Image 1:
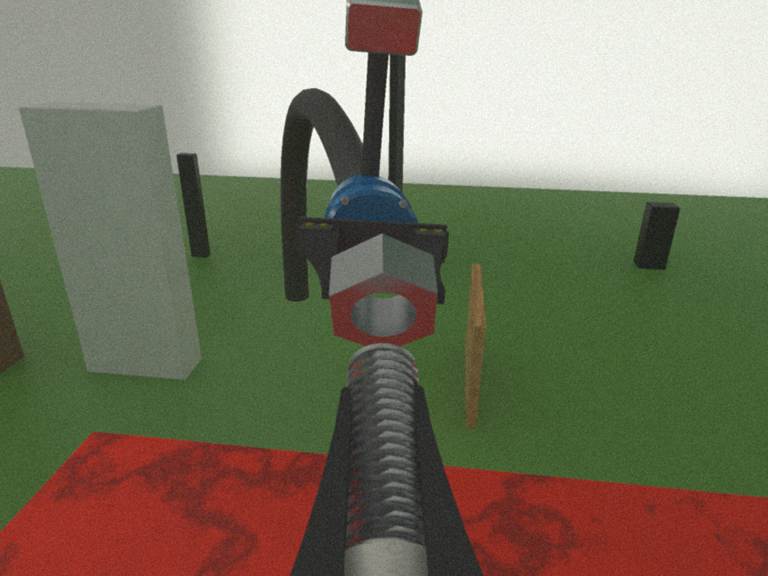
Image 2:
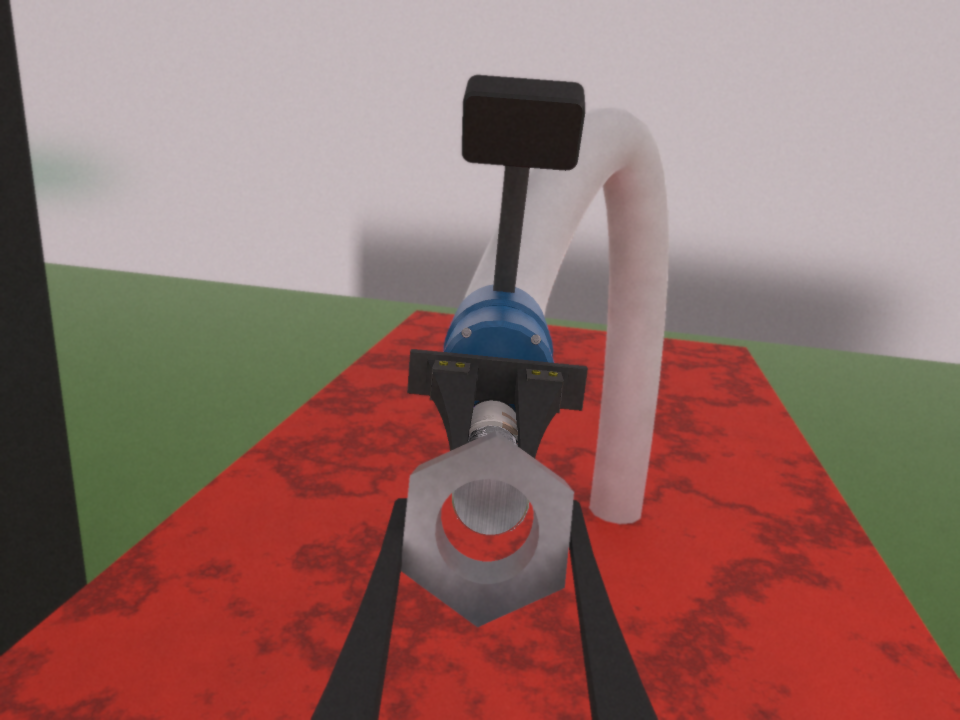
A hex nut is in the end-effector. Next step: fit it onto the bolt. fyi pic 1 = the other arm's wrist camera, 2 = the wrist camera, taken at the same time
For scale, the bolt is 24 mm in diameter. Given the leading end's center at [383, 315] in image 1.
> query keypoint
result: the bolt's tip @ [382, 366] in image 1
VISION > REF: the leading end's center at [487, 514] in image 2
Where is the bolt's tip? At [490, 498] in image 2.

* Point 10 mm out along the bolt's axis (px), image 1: [381, 344]
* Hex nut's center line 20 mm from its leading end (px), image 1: [382, 277]
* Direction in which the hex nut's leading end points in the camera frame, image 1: [0.02, 0.71, -0.70]
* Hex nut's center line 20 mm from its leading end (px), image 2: [487, 531]
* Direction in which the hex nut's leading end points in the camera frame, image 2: [0.01, 0.04, 1.00]
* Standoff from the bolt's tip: 23 mm
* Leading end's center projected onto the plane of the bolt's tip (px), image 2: [488, 492]
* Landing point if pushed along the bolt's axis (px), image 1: [384, 362]
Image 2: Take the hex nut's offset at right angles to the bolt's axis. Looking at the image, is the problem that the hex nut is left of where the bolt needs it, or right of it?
It's left of it.
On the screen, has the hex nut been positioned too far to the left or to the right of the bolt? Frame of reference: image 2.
It has been positioned too far to the left.
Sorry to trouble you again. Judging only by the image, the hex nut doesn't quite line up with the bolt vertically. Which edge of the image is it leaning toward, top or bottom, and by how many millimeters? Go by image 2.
Top, 2 mm
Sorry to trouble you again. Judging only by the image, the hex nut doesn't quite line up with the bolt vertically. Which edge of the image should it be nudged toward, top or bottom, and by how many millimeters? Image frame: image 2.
Bottom, 2 mm
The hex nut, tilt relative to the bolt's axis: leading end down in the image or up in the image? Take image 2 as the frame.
Down
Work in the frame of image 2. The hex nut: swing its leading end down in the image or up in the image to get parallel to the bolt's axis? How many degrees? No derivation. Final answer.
Up, 6°
